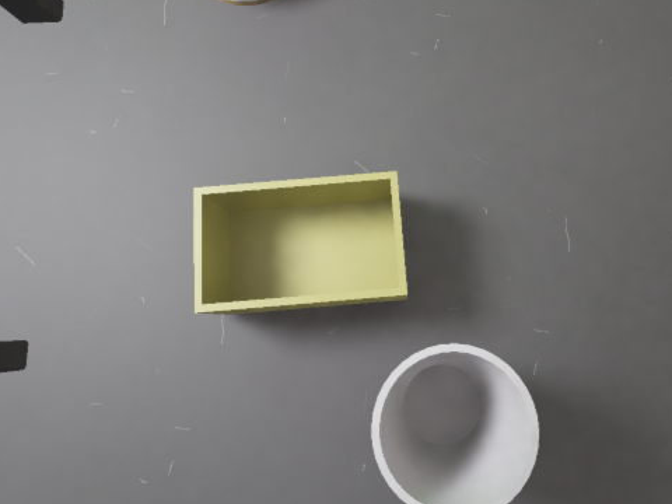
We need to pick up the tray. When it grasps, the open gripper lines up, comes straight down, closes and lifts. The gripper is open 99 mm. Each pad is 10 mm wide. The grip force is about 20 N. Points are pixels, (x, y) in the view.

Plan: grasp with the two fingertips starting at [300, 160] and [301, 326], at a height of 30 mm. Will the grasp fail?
No.
